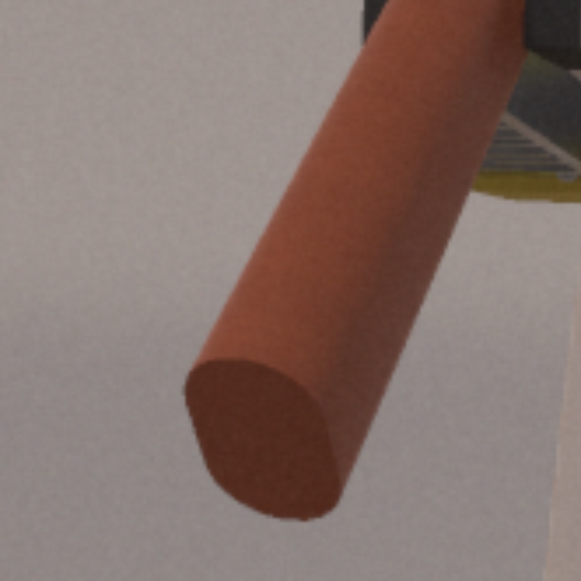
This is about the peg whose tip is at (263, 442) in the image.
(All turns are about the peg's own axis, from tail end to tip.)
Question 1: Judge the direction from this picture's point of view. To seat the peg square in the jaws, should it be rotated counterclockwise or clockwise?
counterclockwise

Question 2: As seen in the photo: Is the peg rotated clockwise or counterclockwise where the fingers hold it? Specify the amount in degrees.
clockwise, 5 deg

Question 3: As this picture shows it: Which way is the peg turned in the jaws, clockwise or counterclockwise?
clockwise
